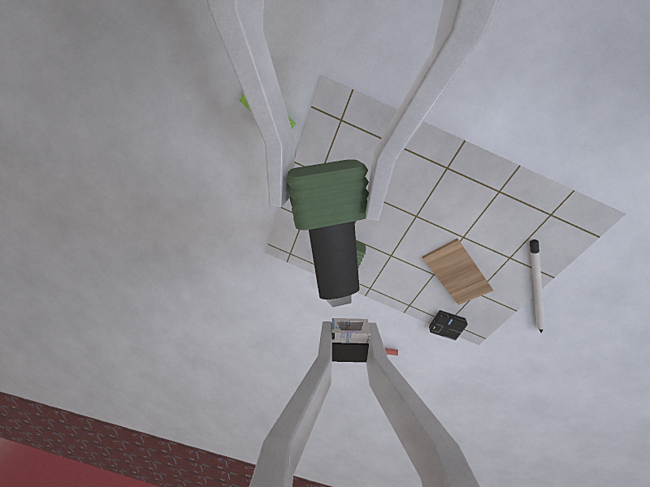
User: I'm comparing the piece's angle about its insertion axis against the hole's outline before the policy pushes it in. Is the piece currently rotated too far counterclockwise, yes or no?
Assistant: Yes.
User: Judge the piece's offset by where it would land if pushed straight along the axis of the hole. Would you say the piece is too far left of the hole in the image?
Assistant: Yes
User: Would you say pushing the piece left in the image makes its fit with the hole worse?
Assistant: Yes
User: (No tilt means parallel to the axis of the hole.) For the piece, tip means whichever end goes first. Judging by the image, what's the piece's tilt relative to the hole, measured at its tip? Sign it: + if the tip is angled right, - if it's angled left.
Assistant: 8°
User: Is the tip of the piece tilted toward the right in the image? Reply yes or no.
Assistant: yes
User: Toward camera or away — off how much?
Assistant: 5 mm away from the camera.
